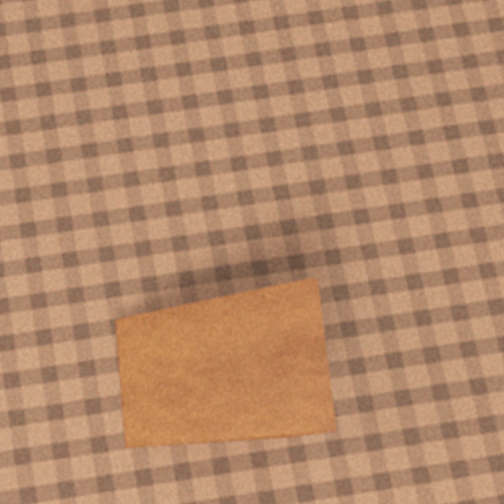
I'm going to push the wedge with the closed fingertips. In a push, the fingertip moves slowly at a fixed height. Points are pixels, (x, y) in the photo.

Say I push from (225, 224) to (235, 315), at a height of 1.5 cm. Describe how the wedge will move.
It slides along with almost no turn.
